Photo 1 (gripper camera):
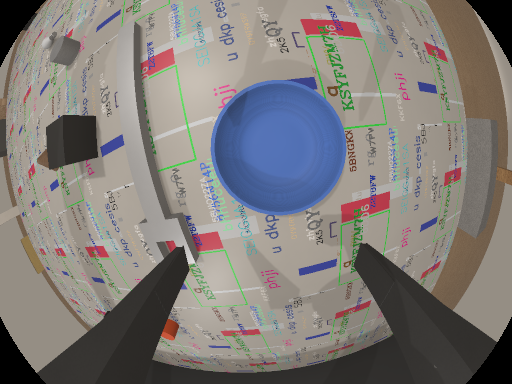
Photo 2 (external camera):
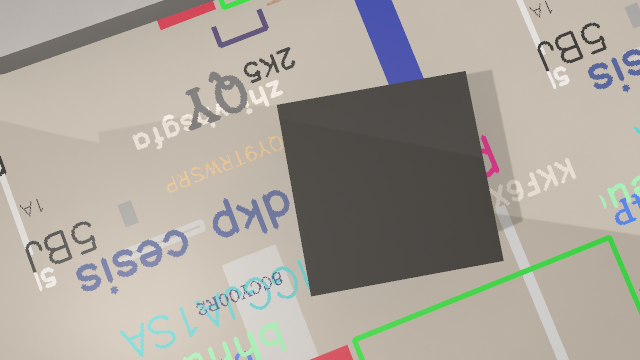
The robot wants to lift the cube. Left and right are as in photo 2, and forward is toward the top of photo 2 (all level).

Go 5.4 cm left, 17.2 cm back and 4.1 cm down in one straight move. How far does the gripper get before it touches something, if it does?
About 16.9 cm
